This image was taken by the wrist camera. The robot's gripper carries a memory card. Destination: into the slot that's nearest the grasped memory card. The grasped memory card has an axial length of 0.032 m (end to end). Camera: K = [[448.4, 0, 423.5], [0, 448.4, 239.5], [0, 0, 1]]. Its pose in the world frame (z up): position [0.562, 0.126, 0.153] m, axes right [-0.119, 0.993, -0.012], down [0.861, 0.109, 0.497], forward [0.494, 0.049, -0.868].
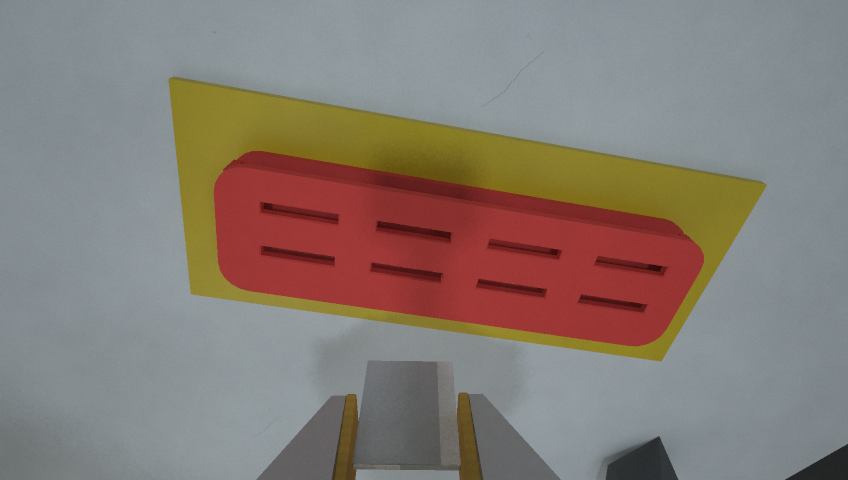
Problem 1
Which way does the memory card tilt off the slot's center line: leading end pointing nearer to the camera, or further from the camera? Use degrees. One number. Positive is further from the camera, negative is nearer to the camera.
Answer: 1
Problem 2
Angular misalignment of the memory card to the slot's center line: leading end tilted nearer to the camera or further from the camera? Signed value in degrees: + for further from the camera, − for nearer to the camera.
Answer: 1
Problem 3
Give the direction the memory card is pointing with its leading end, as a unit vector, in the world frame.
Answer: [0.02, -0.01, -1.00]
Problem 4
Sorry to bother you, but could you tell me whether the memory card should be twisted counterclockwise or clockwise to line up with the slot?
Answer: Clockwise
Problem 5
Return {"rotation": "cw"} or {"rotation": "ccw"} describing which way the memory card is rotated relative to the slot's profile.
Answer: {"rotation": "ccw"}
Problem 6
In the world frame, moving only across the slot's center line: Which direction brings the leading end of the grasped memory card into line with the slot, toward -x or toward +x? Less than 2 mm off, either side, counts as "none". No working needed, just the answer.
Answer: -x
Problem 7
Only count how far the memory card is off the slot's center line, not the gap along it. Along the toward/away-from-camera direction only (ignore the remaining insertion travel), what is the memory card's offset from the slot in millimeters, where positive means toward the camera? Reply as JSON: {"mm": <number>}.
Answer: {"mm": -3.4}
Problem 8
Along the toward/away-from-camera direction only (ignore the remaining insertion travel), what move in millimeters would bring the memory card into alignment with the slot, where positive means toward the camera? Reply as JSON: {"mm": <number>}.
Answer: {"mm": 3.4}
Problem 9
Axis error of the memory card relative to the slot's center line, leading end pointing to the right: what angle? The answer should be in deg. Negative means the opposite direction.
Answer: -1
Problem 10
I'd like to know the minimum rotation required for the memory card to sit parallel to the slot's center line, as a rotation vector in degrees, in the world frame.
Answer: [1, 1, 0]
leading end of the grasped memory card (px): (410, 363)
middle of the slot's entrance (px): (406, 273)
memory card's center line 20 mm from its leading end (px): (408, 422)
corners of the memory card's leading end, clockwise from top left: (367, 360), (452, 361), (452, 366), (368, 365)
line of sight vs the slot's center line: 34°
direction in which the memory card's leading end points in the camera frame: [0.00, -0.48, 0.88]
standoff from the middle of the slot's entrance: 0.0404 m
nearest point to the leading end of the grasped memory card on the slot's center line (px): (400, 353)
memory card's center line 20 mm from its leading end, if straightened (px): (407, 423)
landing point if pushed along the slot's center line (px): (414, 281)
